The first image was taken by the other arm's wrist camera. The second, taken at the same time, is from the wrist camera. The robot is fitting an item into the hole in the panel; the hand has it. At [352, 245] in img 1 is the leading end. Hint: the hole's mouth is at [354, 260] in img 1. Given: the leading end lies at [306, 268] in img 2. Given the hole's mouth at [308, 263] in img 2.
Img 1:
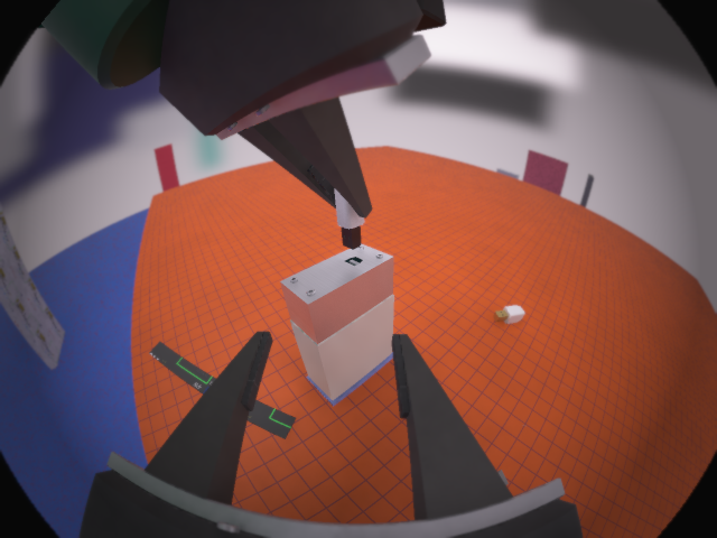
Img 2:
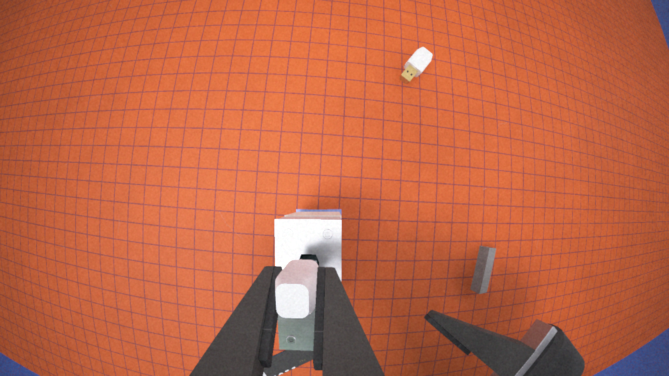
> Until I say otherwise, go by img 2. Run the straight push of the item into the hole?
Yes. It's lined up and straight, so guide it straight in.
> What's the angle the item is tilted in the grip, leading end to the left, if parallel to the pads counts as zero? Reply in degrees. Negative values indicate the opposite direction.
0
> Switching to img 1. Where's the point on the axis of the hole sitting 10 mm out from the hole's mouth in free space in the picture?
[353, 244]
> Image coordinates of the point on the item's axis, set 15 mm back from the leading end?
[350, 218]
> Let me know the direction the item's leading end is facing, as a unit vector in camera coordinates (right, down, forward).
[0.06, 0.86, 0.51]
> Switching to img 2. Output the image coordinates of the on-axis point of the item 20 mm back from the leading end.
[300, 283]
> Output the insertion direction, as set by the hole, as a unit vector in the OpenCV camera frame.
[0.00, 0.05, 1.00]
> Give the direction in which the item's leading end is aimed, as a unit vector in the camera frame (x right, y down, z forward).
[0.00, 0.05, 1.00]
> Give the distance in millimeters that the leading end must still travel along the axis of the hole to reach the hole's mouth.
9.3 mm
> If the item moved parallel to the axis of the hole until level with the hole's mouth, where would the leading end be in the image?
[308, 263]
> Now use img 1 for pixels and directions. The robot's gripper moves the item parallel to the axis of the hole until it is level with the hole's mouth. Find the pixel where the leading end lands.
[354, 260]
